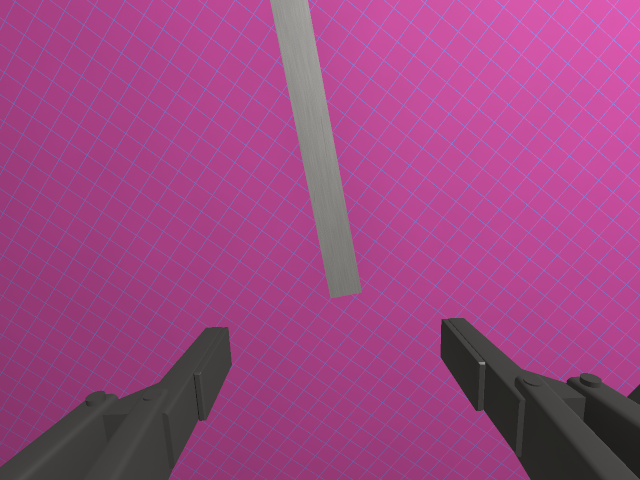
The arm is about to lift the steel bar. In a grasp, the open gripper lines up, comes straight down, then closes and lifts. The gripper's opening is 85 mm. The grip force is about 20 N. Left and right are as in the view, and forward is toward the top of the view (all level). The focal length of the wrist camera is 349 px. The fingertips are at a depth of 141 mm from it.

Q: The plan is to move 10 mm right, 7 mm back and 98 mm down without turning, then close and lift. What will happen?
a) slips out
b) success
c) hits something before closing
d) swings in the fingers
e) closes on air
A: d

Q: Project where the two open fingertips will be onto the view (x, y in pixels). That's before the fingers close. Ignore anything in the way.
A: (281, 285) and (406, 280)

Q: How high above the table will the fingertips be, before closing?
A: 7 mm
